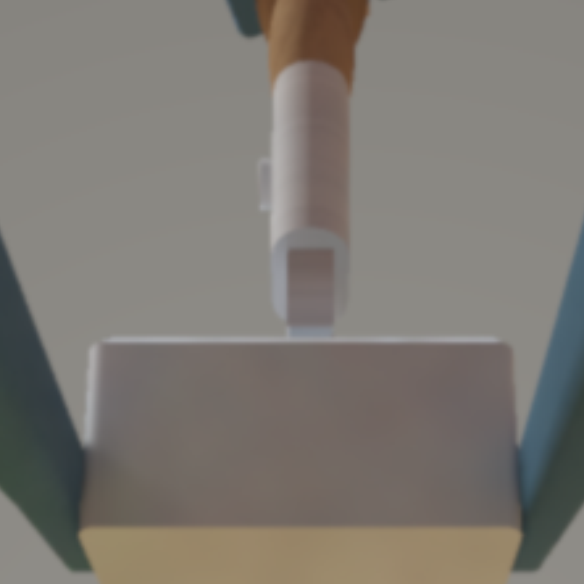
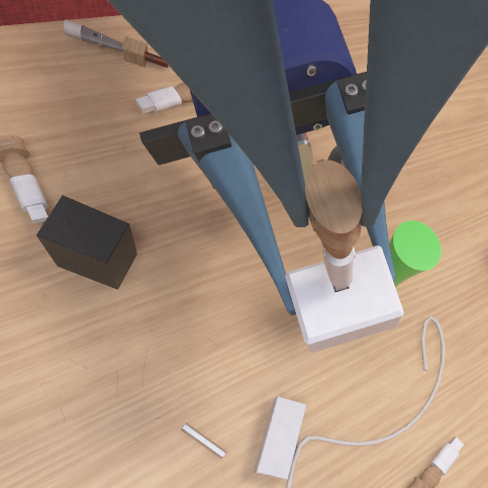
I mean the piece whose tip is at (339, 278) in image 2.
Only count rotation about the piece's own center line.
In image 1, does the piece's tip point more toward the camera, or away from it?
toward
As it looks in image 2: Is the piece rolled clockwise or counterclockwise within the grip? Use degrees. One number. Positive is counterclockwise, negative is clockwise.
18
